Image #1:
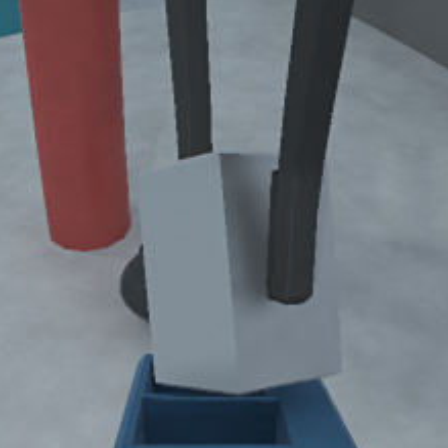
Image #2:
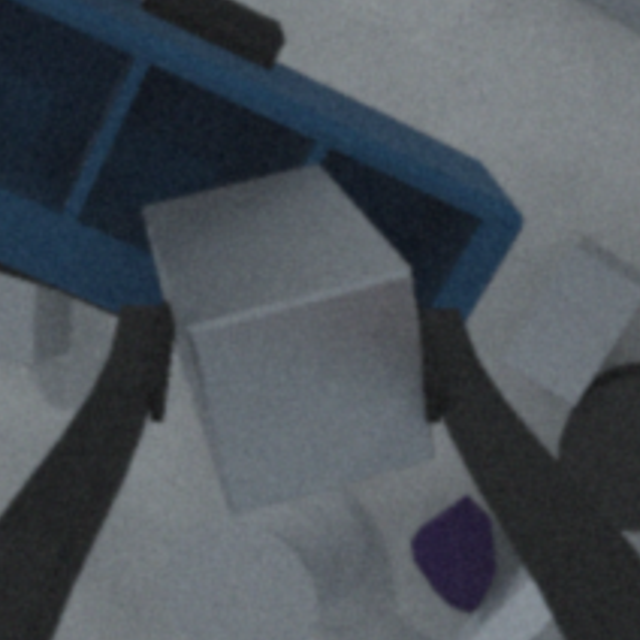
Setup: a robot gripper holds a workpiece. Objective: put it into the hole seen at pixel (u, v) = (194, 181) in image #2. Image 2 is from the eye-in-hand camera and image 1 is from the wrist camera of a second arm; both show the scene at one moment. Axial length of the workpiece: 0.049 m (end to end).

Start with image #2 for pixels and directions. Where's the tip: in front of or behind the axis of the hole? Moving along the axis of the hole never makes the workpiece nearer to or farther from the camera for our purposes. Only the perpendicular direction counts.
Behind

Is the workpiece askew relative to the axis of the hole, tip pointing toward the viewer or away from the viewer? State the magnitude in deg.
1° away

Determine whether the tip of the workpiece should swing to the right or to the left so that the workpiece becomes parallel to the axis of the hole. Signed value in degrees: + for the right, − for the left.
9

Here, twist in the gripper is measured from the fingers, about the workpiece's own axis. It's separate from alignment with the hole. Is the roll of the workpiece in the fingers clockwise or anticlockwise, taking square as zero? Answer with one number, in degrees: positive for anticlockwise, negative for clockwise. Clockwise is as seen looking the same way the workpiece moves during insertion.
12
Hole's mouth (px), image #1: (211, 418)
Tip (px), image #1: (248, 379)
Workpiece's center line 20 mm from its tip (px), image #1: (241, 291)
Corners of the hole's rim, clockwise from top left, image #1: (142, 396), (277, 396), (292, 445), (131, 445)
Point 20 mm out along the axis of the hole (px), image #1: (211, 325)
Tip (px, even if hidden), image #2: (246, 265)
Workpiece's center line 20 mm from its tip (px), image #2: (271, 312)
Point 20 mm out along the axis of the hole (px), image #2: (194, 222)
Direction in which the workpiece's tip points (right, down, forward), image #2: [-0.20, -0.32, 0.93]
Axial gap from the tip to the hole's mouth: 5 mm
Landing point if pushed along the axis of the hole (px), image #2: (245, 255)
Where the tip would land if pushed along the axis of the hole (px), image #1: (247, 398)

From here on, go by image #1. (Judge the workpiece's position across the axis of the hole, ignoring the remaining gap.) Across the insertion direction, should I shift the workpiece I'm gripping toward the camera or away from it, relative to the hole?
I should shift it toward the camera.

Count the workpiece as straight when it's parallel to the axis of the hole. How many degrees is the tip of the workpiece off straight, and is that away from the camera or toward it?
7°, toward the camera

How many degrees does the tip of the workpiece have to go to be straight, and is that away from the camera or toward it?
7°, away from the camera
